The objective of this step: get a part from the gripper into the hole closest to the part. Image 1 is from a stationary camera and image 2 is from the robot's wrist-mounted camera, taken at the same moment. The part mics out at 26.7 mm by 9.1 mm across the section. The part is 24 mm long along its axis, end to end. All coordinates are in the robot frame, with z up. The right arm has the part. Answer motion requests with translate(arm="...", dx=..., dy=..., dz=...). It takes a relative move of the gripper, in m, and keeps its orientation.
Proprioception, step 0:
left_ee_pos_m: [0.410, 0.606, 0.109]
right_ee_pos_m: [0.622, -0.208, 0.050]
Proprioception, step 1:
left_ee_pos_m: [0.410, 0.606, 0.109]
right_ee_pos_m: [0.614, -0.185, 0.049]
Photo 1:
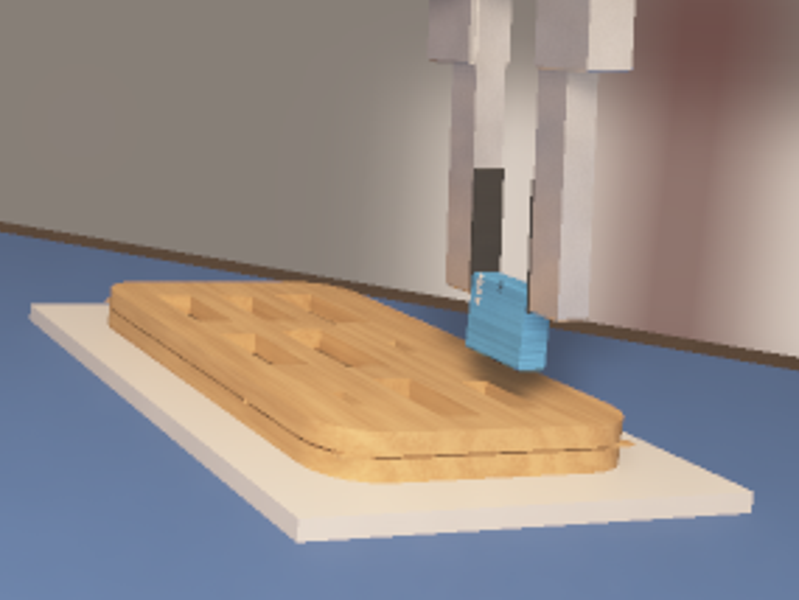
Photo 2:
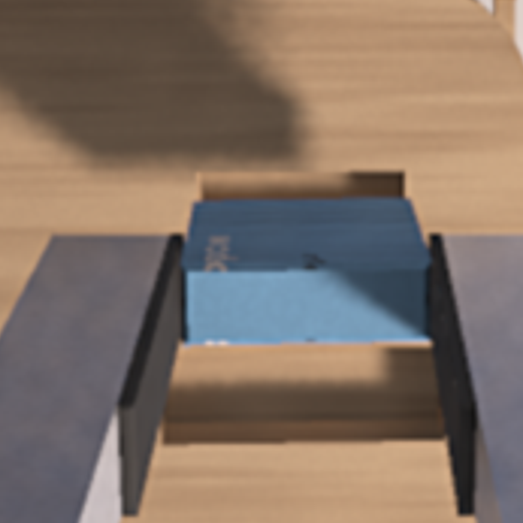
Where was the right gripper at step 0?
[0.622, -0.208, 0.050]
